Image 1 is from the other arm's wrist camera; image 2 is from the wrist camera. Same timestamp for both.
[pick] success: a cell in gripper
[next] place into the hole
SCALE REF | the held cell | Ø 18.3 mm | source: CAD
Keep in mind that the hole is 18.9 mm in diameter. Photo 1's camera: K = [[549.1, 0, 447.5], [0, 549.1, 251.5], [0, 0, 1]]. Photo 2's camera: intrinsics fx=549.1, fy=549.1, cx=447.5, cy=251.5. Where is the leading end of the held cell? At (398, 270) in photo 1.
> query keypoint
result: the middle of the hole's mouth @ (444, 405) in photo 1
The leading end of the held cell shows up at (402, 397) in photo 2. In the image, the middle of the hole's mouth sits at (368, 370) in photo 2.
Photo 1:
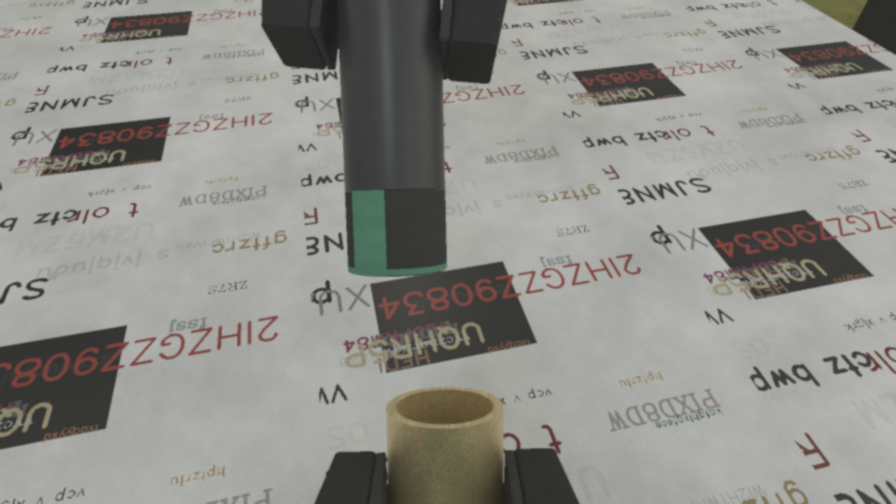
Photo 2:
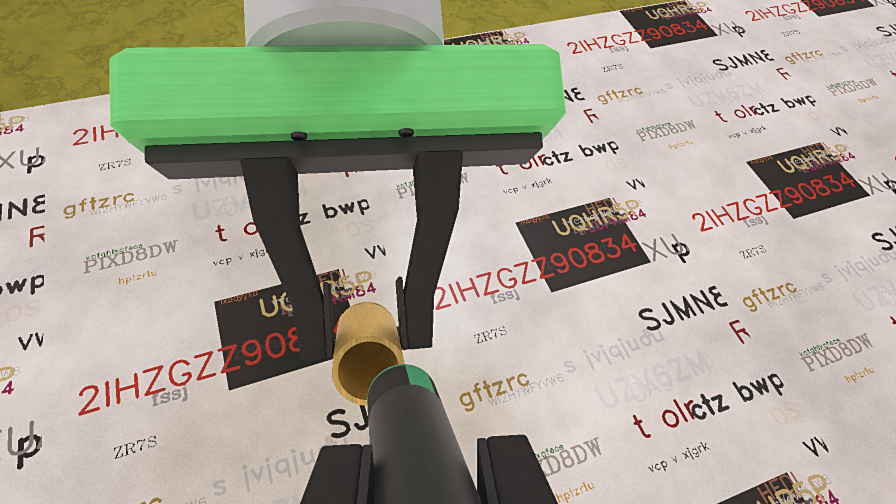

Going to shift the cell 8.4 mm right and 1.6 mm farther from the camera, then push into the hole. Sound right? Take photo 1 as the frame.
Yes. It's already straight, so go ahead.
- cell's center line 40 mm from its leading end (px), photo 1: (390, 48)
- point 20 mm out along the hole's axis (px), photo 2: (370, 397)
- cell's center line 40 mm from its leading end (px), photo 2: (420, 477)
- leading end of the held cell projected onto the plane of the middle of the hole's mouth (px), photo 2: (395, 362)
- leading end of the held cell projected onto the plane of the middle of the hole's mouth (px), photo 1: (400, 409)
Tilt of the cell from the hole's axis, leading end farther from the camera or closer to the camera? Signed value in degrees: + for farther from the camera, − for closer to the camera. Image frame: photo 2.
1
